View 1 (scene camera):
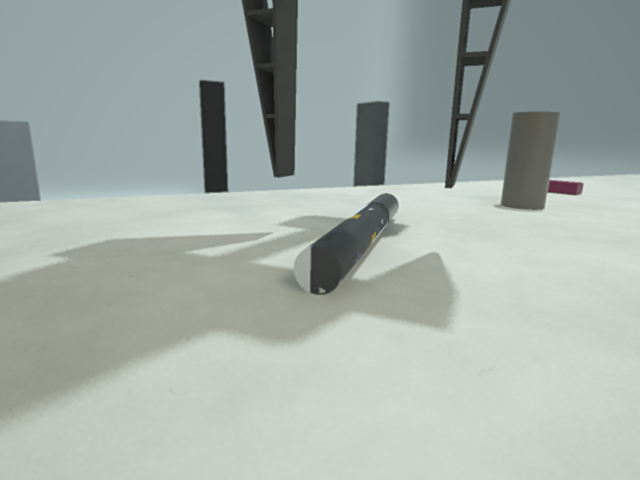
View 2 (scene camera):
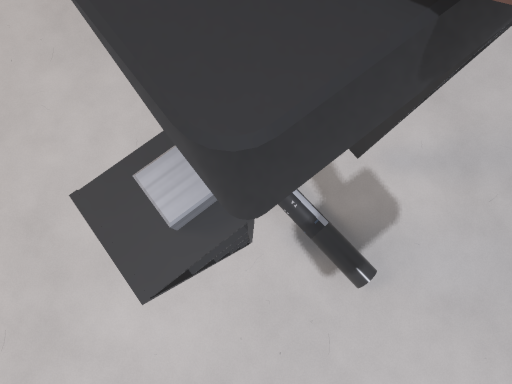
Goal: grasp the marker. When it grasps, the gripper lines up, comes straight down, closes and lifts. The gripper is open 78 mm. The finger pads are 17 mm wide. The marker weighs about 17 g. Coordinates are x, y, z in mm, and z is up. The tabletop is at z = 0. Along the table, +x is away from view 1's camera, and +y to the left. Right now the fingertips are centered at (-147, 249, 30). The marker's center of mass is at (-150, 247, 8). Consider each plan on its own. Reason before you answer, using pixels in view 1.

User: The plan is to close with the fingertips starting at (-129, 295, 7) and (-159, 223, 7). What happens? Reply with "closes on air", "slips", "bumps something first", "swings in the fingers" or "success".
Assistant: Open fingertips: (269, 218) and (418, 234)
Their height above the table: 7 mm
Way in: clear.
The fingers overlap it by 9 mm from their tips.
Width at the pads: 15 mm
Once gripped, the pads press on it head-on.
Weight: about 17 g
Center of mass: (363, 227), 1 mm horizontally from the middle of where it's gripped
The pads can hold that.
Answer: success

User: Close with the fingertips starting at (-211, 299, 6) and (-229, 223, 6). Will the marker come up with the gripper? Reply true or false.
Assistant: Open fingertips: (227, 269) and (477, 295)
Their height above the table: 6 mm
Way in: clear.
The fingers overlap it by 10 mm from their tips.
Width at the pads: 15 mm
Once gripped, the pads press on it head-on.
Weight: about 17 g
Center of mass: (363, 227), 68 mm horizontally from the middle of where it's gripped
The pads can hold that.
Answer: true

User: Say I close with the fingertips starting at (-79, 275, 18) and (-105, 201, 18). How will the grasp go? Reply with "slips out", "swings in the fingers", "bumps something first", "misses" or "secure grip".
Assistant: Open fingertips: (310, 187) and (435, 195)
Their height above the table: 18 mm
Way in: clear.
Between the pads: nothing. They close 2 mm short of it.
Answer: misses

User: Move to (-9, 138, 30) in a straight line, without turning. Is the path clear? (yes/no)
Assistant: Path of the gripper's tip: (360, 180) to (481, 166)
Height above the table: 30 mm to 30 mm
After 152 mm, a finger hits the cylinder at (536, 111).
Answer: no

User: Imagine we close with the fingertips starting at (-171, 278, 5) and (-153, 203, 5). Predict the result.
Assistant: Open fingertips: (296, 243) and (458, 236)
Their height above the table: 5 mm
Way in: clear.
The fingers overlap it by 11 mm from their tips.
Width at the pads: 24 mm
Once gripped, the pads press on it head-on.
Weight: about 17 g
Center of mass: (363, 227), 16 mm horizontally from the middle of where it's gripped
The pads can hold that.
Answer: It's held firmly, and lifts cleanly.

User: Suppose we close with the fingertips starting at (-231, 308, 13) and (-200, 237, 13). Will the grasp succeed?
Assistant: Open fingertips: (176, 268) and (409, 244)
Their height above the table: 13 mm
Way in: clear.
The fingers overlap it by 3 mm from their tips.
They meet a corner or a slope.
That's too steep for friction to hold.
Answer: No.

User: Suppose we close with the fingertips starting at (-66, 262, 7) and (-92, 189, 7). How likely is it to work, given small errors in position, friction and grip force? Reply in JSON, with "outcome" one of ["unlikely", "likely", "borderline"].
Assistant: Open fingertips: (328, 202) and (448, 211)
Their height above the table: 7 mm
Way in: clear.
The fingers overlap it by 10 mm from their tips.
Width at the pads: 15 mm
Once gripped, the pads press on it head-on.
Weight: about 17 g
Center of mass: (363, 227), 68 mm horizontally from the middle of where it's gripped
The pads can hold that.
Answer: {"outcome": "likely"}

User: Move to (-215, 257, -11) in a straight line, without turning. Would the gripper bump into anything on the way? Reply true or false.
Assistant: Path of the gripper's tip: (360, 180) to (353, 324)
Height above the table: 30 mm to -11 mm
After 59 mm, a finger hits the table at (474, 285).
Answer: true
